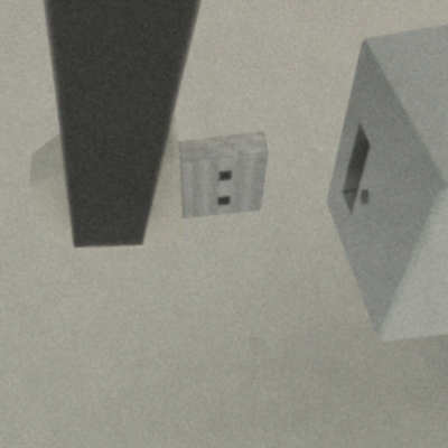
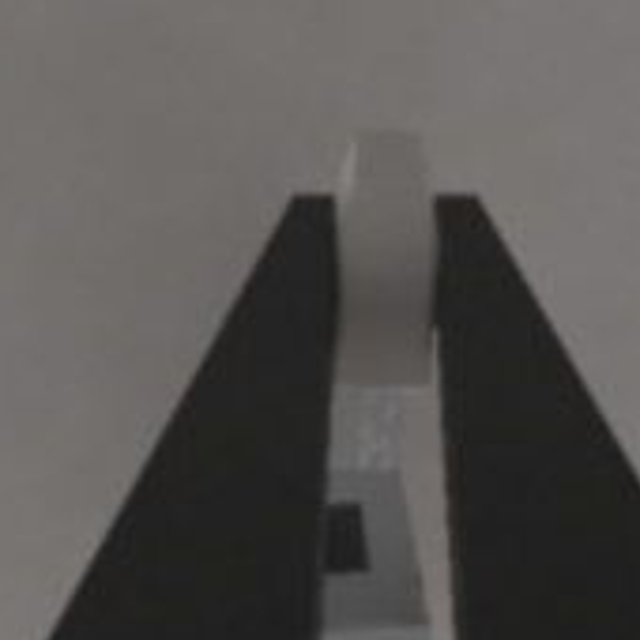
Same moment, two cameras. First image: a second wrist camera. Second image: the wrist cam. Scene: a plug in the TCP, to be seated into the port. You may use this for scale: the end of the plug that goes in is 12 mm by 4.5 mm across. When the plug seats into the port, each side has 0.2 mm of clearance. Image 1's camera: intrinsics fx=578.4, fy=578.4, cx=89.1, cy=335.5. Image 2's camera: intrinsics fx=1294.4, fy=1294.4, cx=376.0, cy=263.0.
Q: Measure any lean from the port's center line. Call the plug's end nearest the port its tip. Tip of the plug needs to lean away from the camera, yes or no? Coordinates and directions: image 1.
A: Yes

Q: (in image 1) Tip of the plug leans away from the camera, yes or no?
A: No

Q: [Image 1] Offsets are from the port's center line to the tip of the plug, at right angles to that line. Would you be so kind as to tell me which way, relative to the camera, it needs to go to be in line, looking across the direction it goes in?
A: Toward the camera

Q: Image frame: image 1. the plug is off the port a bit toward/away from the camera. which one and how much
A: away, 4 mm

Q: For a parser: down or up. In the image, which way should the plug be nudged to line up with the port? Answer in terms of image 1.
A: down

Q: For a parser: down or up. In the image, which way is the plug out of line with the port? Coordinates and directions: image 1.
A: up

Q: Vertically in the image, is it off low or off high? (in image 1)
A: High

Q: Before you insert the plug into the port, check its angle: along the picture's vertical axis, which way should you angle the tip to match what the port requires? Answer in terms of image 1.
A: Up

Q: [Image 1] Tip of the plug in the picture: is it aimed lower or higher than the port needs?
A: lower
